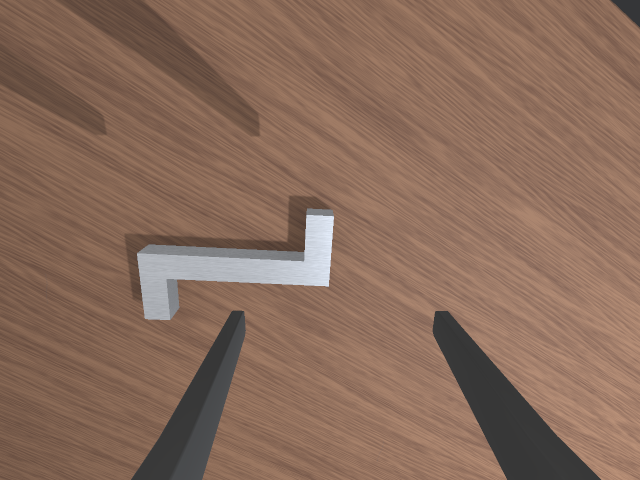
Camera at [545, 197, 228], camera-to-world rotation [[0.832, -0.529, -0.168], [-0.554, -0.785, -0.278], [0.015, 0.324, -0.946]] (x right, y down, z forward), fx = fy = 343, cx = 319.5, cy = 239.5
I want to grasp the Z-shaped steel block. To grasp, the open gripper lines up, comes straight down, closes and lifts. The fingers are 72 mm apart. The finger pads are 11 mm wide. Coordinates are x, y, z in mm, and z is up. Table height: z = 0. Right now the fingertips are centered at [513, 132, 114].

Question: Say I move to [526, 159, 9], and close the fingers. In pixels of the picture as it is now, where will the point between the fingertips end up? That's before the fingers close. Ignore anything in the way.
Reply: [323, 191]

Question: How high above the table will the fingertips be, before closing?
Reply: 9 mm

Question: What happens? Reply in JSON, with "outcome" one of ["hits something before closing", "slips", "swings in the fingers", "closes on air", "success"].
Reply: {"outcome": "closes on air"}

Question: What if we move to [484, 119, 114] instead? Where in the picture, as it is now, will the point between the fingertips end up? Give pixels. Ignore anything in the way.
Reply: [297, 379]

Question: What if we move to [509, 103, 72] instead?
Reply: [357, 320]
